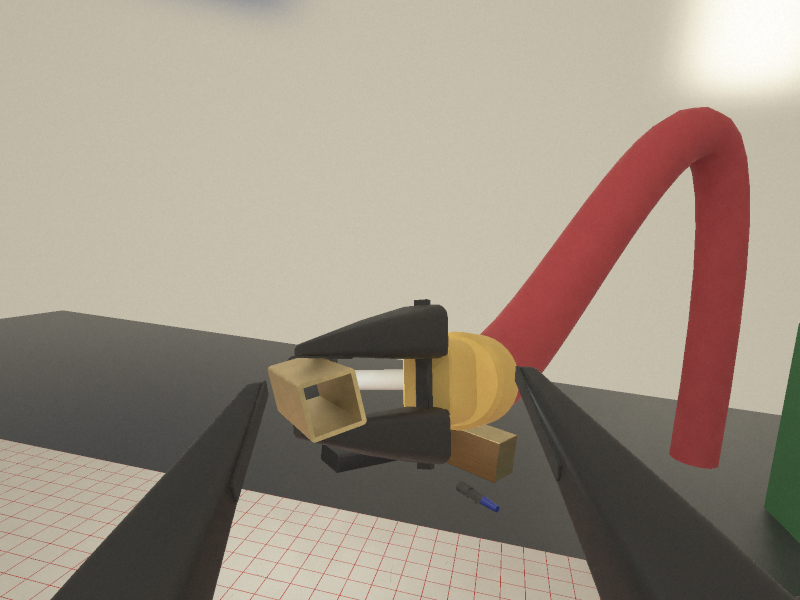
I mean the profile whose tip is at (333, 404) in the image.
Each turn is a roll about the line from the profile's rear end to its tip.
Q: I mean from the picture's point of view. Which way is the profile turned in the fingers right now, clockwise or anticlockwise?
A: anticlockwise
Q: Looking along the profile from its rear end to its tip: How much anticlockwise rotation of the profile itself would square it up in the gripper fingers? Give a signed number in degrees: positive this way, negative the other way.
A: 16
